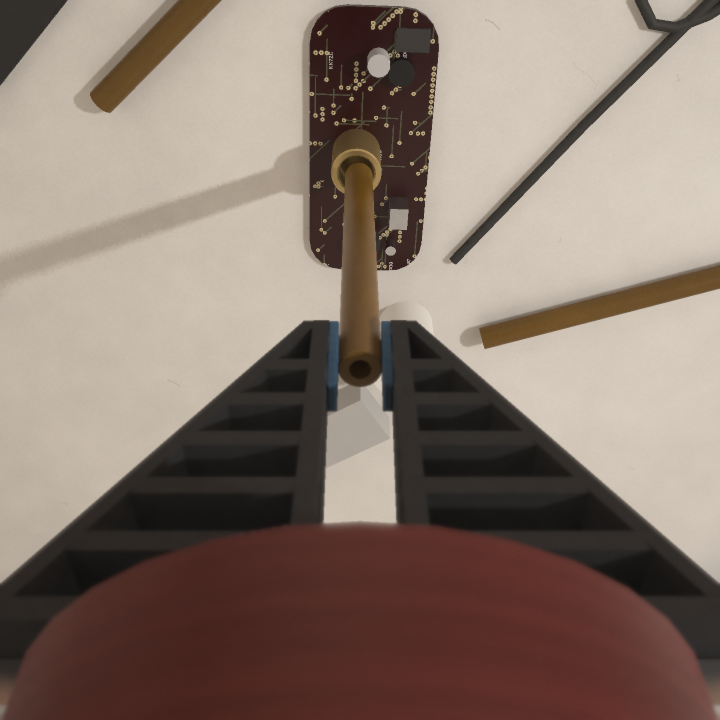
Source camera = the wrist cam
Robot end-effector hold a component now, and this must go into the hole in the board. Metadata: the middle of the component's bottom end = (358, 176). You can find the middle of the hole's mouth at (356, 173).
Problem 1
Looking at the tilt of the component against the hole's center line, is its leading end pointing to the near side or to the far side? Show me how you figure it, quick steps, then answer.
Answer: If it were straight, the component would be seen about 22° from end-on
It's seen about 19° from end-on
Its rear end leans 22 - 19 = 3° to the near side, so its leading end points to the far side
Final answer: Far side
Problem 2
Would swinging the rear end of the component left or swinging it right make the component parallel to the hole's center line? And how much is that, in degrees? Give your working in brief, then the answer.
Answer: Leading end at (358, 176)
50 mm back along its center line: (359, 256)
If it were straight, that would be at (358, 269)
The difference has a component of 0.5 px right
At about 4.79 px/mm, that's 0.5 / 4.79 = 0.1 mm
Its rear end leans asin(0.1 / 50) = 0° that way
Final answer: 0°
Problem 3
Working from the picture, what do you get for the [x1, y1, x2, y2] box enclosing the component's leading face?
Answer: [345, 162, 372, 189]
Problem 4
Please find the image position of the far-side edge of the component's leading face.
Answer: (358, 189)
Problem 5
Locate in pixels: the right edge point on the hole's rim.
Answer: (374, 173)
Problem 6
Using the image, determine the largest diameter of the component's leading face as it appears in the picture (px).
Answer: 27 px
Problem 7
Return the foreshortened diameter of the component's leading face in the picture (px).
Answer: 26 px
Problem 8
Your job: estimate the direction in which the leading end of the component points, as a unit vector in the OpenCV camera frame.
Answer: [0.00, -0.53, 0.85]
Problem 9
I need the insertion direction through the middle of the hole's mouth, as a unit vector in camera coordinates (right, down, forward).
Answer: [0.00, -0.58, 0.82]
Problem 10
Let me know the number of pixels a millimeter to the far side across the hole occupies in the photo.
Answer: 3.6
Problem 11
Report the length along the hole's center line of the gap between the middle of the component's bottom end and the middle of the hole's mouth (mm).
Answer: 1.5 mm
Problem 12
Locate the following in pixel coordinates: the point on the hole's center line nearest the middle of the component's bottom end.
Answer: (356, 175)
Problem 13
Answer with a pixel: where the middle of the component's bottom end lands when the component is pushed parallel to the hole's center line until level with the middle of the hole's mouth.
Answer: (358, 173)
